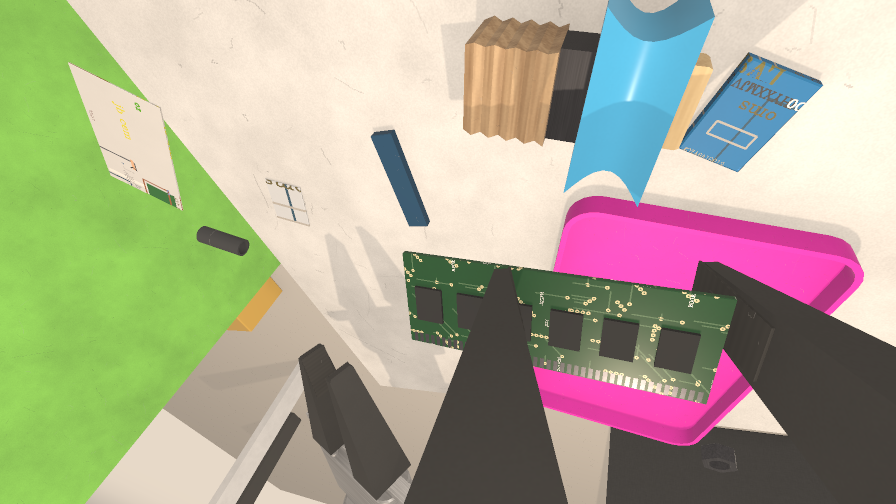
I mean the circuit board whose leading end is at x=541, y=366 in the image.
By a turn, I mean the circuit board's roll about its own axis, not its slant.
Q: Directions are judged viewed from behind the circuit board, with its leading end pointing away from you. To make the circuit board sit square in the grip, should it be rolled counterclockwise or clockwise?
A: Counterclockwise
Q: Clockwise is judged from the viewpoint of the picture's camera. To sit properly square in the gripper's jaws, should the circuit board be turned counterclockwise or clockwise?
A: Counterclockwise
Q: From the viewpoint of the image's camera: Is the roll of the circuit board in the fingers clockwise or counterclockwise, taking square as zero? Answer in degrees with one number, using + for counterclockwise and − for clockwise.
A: -21
